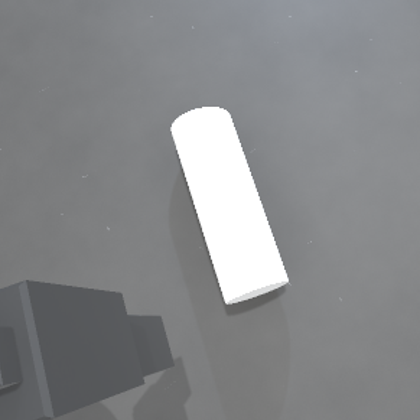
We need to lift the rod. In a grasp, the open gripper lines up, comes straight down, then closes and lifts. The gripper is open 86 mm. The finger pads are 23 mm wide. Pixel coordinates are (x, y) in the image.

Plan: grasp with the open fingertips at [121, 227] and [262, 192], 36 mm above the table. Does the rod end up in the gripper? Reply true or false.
false
